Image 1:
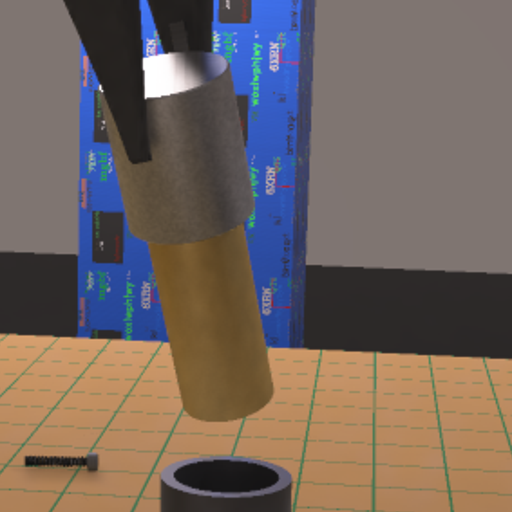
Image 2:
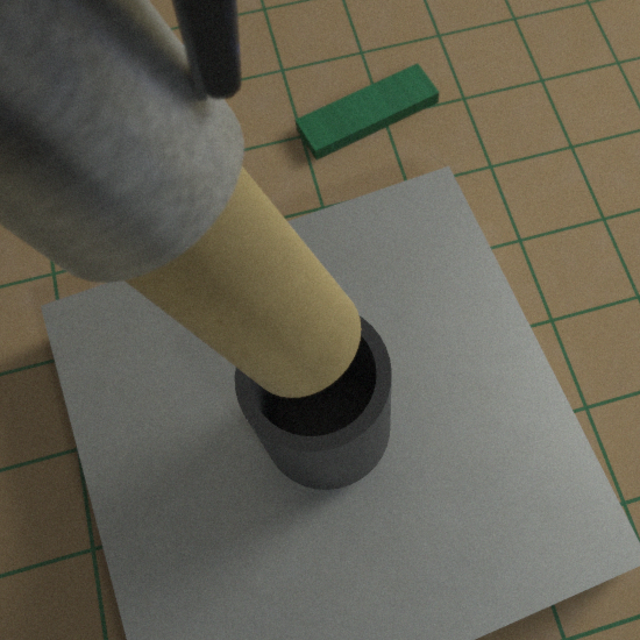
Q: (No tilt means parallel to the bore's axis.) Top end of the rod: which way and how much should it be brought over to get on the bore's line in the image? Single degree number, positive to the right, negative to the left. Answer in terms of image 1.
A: 11°
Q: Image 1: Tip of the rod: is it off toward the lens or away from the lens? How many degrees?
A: Away from the lens, 17°
